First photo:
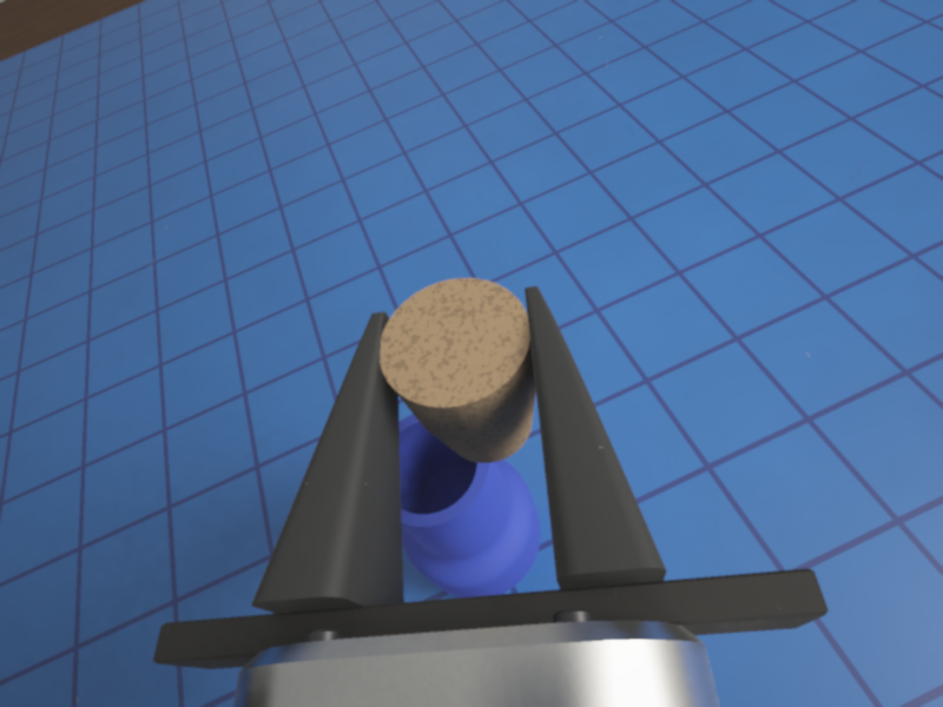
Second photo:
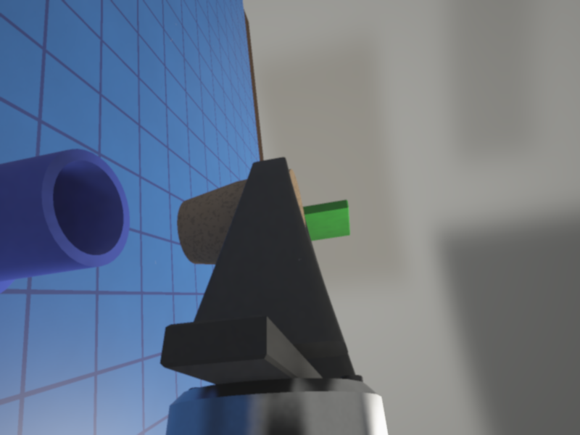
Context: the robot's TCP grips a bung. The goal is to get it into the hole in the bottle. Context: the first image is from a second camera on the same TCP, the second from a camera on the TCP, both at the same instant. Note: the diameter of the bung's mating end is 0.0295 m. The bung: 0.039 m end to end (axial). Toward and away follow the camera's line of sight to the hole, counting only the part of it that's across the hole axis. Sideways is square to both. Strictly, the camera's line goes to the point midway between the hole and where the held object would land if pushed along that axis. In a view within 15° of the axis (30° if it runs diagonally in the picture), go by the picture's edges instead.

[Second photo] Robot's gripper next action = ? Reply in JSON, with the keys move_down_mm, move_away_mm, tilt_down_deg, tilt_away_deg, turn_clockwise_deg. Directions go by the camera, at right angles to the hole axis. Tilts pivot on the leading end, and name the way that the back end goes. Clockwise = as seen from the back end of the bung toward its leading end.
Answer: {"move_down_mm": -13.4, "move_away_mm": -17.9, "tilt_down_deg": 0, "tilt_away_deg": 0, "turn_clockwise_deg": 0}
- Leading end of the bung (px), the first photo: (488, 421)
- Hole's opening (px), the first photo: (428, 464)
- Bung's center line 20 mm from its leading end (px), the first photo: (472, 383)
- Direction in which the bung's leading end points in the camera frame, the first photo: [0.21, 0.53, 0.82]
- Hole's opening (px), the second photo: (93, 207)
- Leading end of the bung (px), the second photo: (192, 231)
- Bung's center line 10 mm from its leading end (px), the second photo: (219, 227)
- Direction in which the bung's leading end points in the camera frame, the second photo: [-0.98, 0.16, 0.14]
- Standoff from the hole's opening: 22.7 mm
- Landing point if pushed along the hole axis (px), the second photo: (134, 241)
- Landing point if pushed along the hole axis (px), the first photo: (502, 455)
